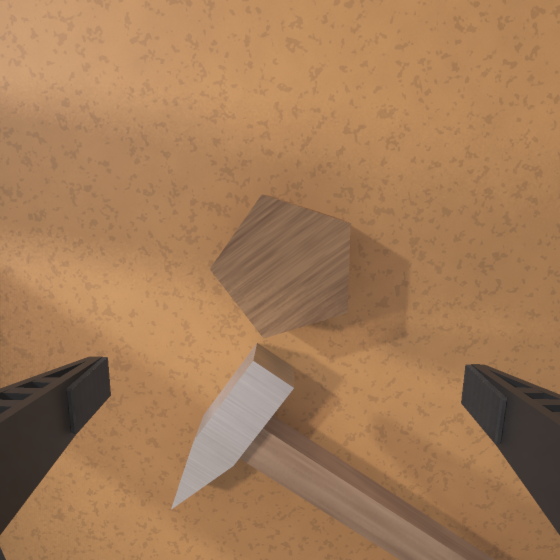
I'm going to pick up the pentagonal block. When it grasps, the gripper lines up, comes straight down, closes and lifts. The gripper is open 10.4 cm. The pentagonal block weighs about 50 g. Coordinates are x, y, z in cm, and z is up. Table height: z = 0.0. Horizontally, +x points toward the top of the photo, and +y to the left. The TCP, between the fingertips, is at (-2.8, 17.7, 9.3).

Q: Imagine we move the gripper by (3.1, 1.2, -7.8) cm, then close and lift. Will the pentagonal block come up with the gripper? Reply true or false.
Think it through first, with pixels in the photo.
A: Open fingertips: (151, 242) and (371, 246)
Their height above the table: 1.4 cm
Way in: clear.
The fingers overlap it by 1.7 cm from their tips.
Width at the pads: 5.7 cm
Once gripped, the pads press on it about 20° from head-on.
Weight: about 50 g
Center of mass: (286, 263), 0.9 cm horizontally from the middle of where it's gripped
The pads can hold that.
Answer: true

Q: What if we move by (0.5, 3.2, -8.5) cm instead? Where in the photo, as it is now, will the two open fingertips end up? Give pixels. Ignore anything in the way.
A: (120, 292) and (327, 296)

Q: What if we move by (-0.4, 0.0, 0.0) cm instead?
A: (111, 387) and (461, 395)

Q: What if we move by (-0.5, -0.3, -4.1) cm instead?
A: (162, 341) and (423, 346)

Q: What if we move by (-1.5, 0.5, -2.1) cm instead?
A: (125, 389) and (419, 395)

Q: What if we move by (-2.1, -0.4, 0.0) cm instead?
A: (128, 439) and (469, 447)
